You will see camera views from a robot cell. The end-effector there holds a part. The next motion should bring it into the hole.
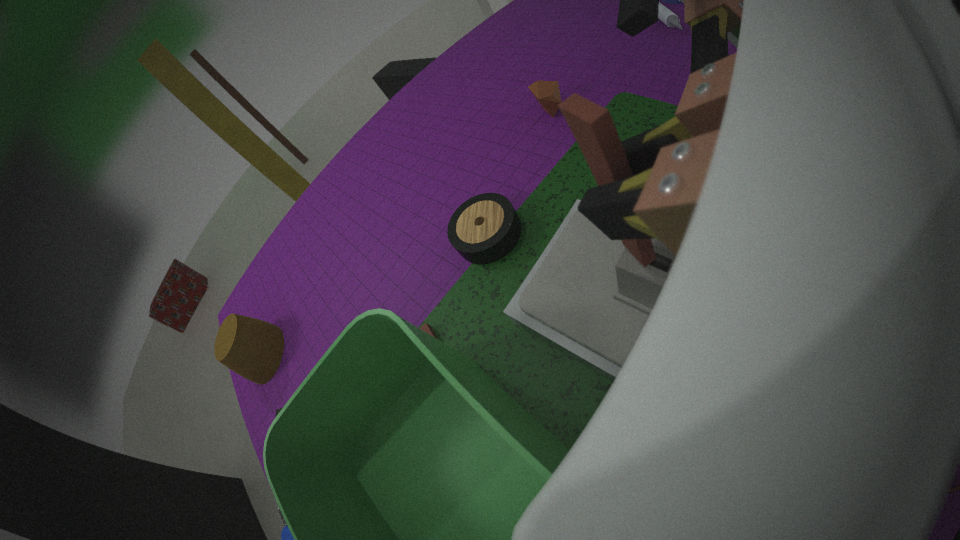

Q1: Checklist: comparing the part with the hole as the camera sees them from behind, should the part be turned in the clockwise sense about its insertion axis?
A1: No
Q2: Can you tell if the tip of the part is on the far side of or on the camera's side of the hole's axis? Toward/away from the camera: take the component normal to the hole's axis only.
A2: Far side
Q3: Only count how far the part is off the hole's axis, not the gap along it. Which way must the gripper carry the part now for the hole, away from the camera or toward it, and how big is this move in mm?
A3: Toward the camera, 1.5 mm.
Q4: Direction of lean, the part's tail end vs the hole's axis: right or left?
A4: Left
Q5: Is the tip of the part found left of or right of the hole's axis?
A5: Left
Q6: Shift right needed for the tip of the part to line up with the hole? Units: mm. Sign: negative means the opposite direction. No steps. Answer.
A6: +6.1
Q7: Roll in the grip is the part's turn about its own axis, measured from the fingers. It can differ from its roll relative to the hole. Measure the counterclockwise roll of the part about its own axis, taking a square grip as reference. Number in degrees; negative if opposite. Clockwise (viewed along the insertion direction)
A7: -26.5
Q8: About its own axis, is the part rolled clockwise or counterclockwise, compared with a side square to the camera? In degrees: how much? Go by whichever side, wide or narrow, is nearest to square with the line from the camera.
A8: Counterclockwise, 23.4 degrees
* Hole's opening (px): (654, 259)
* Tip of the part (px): (639, 251)
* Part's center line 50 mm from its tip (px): (606, 162)
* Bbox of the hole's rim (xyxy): [635, 247, 673, 272]
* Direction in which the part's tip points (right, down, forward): [0.55, 0.44, 0.71]
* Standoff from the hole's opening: 3.4 mm
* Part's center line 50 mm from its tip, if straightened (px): (633, 158)
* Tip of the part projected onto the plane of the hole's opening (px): (639, 255)
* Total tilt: 8.7 degrees
